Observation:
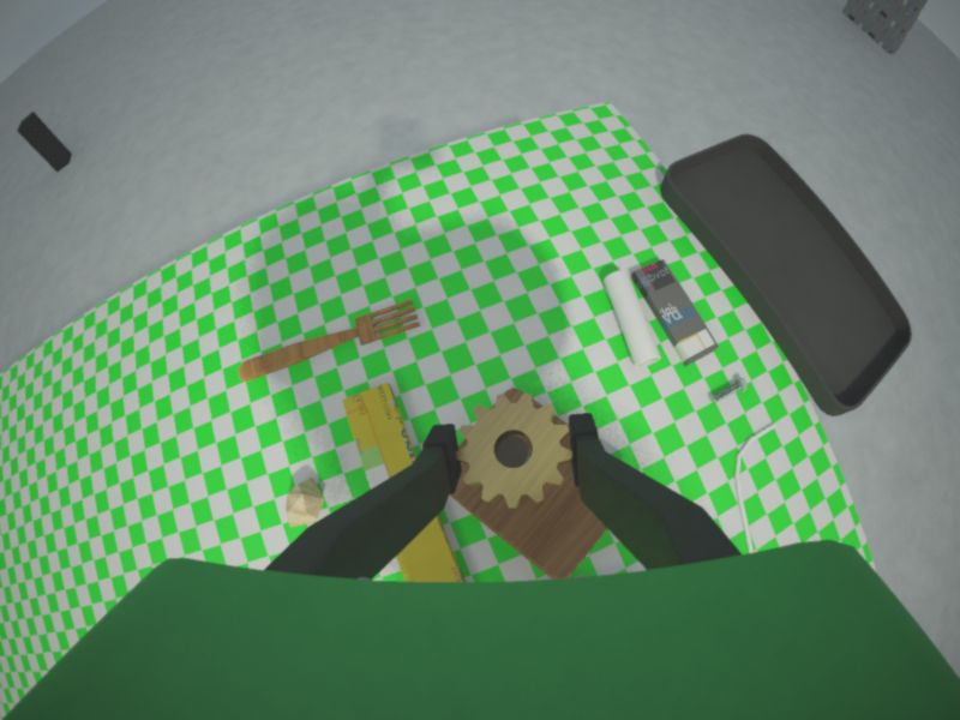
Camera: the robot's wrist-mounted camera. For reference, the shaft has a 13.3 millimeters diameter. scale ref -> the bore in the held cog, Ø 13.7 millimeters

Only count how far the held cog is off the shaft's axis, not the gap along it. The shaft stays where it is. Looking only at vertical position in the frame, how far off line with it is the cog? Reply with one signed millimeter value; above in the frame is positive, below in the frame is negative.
-1.5 mm
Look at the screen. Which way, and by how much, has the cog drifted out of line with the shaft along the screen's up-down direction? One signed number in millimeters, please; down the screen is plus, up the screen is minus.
+1.5 mm
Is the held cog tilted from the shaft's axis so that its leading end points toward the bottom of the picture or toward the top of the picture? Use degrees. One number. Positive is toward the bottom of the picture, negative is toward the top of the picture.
-5
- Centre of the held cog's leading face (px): [515, 452]
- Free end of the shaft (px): [511, 452]
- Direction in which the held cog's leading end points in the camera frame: [0.16, 0.33, 0.93]
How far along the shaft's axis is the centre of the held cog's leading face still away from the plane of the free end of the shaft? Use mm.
Hard to tell from nearly end-on: about 0 to 16 mm. A side view would help.
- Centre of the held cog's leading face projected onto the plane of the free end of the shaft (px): [516, 455]
